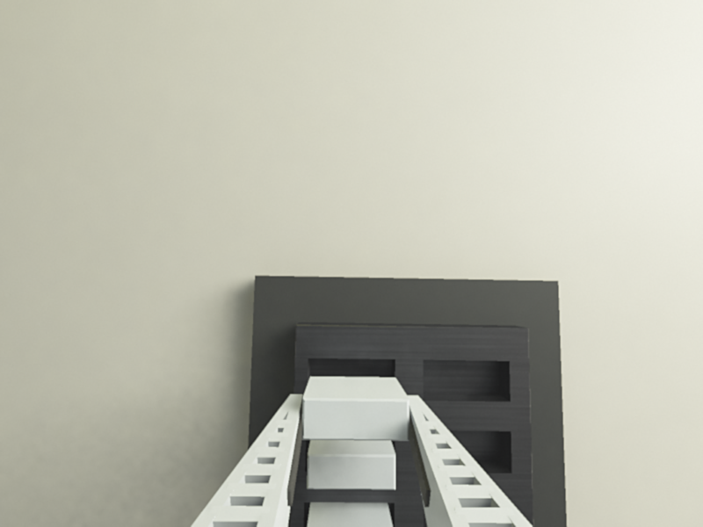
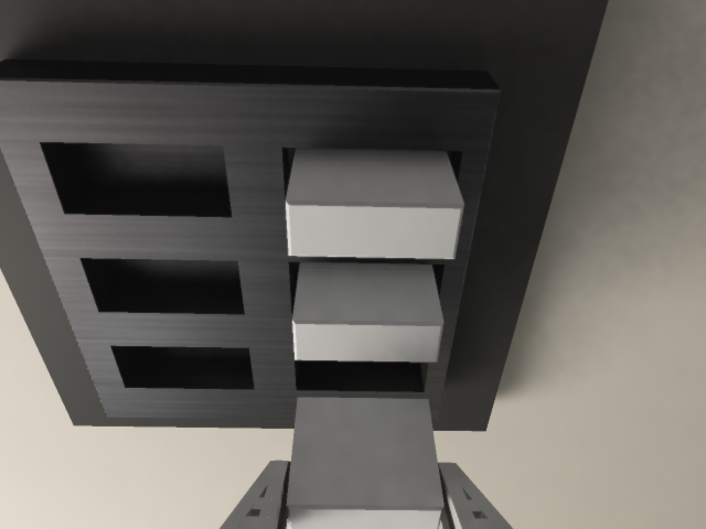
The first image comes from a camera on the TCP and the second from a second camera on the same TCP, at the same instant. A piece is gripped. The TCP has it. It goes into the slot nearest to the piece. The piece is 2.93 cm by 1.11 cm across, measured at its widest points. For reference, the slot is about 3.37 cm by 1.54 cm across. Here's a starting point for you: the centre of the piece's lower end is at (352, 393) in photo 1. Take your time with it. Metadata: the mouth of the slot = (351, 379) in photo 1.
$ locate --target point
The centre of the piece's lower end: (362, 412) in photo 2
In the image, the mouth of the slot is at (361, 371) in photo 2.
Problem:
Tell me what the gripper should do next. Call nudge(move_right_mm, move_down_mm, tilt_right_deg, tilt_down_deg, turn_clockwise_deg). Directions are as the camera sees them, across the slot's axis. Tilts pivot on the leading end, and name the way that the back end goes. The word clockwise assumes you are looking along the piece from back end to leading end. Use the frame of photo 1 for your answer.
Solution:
nudge(-0.1, -1.4, 0, 0, 0)
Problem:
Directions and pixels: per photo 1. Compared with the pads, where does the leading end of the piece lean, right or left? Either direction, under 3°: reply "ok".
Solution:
ok
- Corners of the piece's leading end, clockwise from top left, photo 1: (312, 377), (393, 378), (393, 408), (311, 407)
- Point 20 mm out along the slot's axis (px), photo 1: (353, 394)
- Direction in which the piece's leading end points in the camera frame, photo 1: [-0.02, 0.09, 1.00]
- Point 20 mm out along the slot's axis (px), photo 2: (362, 438)
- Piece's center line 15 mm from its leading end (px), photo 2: (363, 471)
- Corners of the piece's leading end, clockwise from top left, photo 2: (300, 397), (425, 398), (420, 426), (301, 424)
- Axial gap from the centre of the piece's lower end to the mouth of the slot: 13.8 mm
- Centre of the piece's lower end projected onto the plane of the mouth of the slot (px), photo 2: (361, 367)
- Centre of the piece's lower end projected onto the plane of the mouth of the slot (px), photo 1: (351, 383)
